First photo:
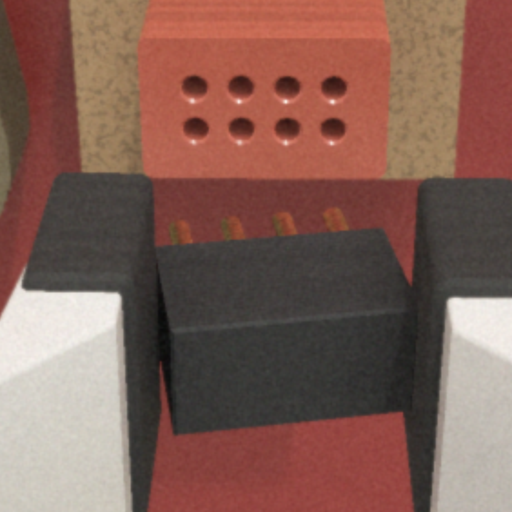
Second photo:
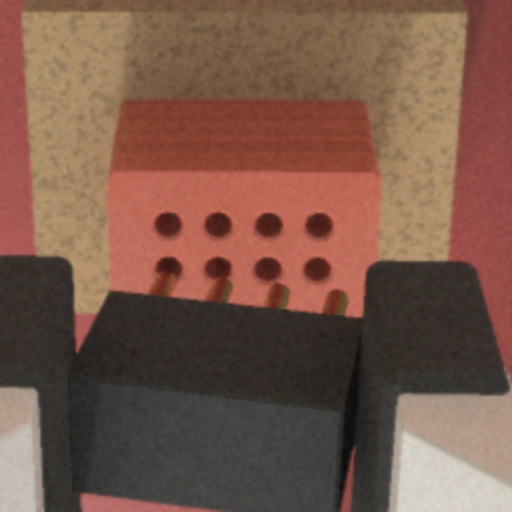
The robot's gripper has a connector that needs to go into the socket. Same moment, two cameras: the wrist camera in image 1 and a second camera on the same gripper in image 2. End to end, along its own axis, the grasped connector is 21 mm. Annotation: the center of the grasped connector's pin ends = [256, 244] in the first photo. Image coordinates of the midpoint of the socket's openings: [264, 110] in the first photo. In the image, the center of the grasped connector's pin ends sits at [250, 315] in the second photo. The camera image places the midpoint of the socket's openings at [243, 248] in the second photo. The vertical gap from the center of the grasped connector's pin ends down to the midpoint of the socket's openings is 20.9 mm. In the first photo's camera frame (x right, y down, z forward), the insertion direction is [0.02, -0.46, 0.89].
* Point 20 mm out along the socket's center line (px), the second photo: [245, 353]
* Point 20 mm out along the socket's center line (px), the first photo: [260, 200]
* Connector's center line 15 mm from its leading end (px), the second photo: [217, 408]
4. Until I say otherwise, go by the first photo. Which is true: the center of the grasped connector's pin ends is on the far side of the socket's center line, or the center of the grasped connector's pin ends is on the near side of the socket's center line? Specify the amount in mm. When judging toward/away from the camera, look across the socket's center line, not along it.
5 mm to the far side
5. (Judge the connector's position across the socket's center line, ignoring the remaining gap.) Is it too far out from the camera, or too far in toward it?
Too far out from the camera, 5 mm.
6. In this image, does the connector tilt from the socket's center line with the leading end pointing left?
Yes
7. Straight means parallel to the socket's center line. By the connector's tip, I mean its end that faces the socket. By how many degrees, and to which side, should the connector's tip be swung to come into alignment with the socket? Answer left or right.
11 degrees, right
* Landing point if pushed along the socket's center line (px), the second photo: [247, 208]
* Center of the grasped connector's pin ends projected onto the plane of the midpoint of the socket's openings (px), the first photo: [260, 146]
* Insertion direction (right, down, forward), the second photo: [0.02, -0.46, 0.89]
